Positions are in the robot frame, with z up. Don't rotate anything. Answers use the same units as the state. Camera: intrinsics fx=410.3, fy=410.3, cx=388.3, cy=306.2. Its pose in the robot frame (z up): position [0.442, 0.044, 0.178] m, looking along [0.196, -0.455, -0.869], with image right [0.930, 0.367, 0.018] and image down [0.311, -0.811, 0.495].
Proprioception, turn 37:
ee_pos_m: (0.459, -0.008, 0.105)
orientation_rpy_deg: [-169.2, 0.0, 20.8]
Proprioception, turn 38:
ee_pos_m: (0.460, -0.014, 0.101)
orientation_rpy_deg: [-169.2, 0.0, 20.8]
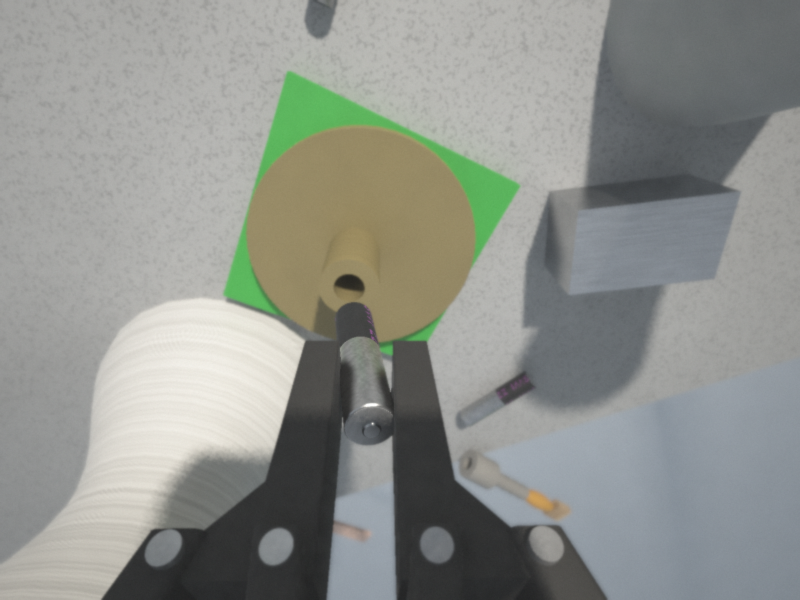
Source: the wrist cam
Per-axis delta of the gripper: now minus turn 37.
(0.001, -0.006, -0.004)

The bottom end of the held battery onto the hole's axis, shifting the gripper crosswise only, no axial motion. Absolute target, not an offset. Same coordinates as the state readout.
(0.459, -0.021, 0.101)
